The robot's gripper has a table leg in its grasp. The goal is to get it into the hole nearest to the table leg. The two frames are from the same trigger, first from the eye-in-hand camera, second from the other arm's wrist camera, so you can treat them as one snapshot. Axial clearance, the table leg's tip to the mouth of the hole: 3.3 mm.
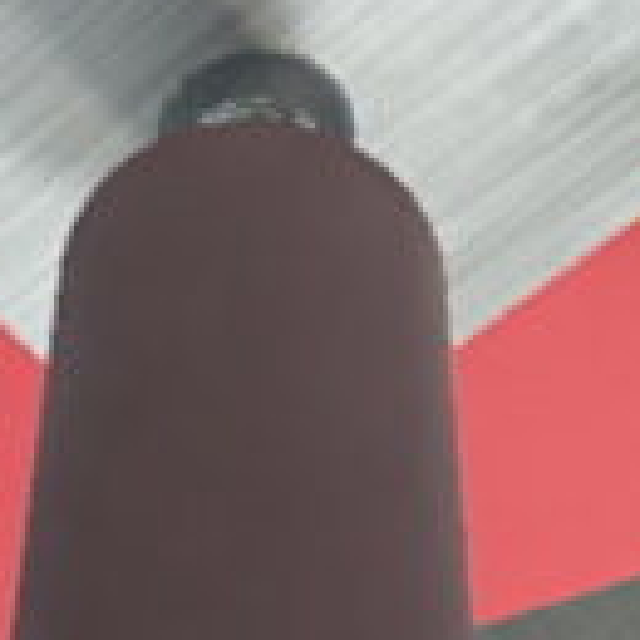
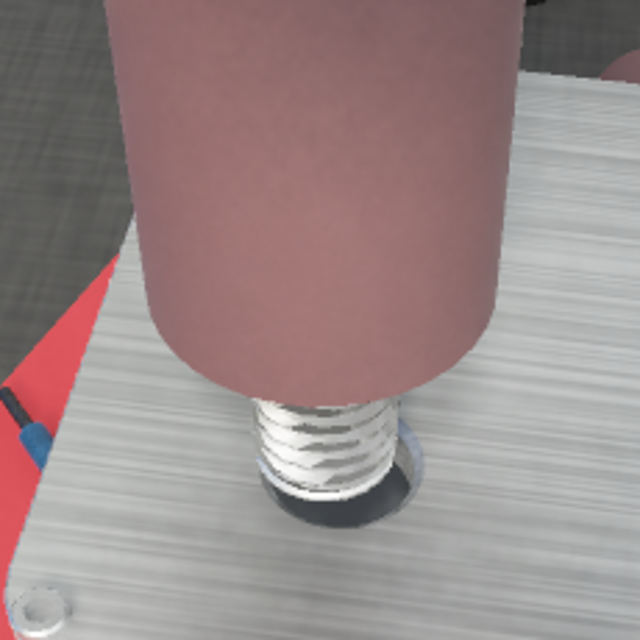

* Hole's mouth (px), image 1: (256, 135)
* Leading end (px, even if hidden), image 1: (254, 171)
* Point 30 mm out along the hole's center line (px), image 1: (265, 295)
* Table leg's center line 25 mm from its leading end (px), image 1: (251, 303)
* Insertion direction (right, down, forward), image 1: [0.00, -0.51, 0.86]
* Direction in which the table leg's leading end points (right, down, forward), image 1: [0.04, -0.50, 0.87]
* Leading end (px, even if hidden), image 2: (325, 450)
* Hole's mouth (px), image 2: (341, 462)
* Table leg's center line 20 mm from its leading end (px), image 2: (322, 308)
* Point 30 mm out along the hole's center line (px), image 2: (344, 250)
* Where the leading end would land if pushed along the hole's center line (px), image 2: (325, 470)
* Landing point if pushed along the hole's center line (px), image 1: (254, 155)
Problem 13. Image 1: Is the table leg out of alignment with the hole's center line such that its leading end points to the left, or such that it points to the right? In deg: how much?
Right, 2°
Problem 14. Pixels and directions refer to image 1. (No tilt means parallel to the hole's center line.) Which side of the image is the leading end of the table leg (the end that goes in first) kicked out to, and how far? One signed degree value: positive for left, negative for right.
-2°
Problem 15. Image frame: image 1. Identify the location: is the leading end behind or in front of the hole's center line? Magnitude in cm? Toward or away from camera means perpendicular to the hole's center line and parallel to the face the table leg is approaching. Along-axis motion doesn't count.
Behind, 0.2 cm
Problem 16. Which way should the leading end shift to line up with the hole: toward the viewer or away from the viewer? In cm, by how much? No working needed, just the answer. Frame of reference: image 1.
Toward, 0.2 cm
